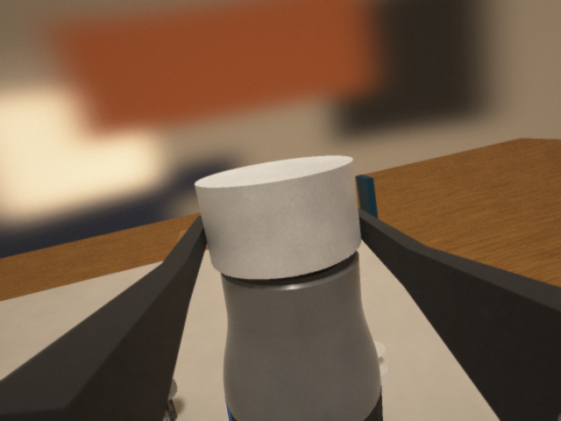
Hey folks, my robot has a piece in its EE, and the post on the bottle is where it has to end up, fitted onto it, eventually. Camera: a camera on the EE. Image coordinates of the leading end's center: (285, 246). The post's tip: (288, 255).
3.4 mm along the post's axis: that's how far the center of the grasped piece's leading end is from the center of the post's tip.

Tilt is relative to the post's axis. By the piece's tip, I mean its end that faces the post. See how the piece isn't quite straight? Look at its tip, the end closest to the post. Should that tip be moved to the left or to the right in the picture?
Left
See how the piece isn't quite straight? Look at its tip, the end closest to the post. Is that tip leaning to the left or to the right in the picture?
Right
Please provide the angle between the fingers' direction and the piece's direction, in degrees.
90°
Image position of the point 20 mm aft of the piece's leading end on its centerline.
(278, 197)
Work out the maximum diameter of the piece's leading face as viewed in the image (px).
151 px
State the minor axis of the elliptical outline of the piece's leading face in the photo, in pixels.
52 px
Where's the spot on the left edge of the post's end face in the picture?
(223, 262)
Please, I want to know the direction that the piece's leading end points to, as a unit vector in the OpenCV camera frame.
[0.15, 0.96, 0.24]
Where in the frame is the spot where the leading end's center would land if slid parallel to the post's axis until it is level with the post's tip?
(286, 254)
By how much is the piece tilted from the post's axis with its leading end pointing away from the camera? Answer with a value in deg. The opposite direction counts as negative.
0
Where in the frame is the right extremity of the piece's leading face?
(359, 235)
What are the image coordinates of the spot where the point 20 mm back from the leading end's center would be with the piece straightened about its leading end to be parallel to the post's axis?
(280, 197)
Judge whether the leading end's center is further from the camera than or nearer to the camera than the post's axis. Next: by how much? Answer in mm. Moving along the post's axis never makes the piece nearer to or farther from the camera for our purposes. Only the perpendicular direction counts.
Further, 1.3 mm
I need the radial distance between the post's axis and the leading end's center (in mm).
1.5 mm
